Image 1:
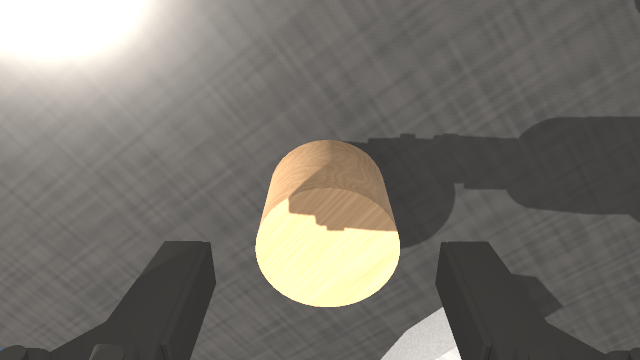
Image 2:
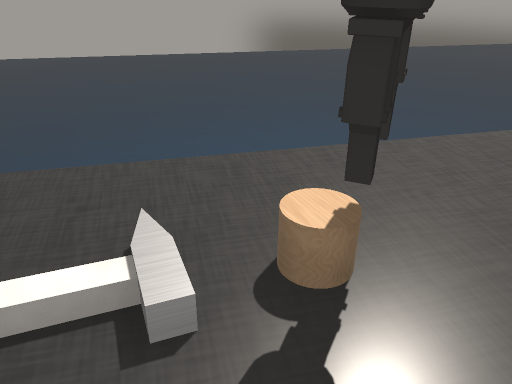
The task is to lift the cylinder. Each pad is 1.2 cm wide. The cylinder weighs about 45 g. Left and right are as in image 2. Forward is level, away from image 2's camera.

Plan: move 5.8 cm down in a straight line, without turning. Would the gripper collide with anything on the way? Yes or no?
No
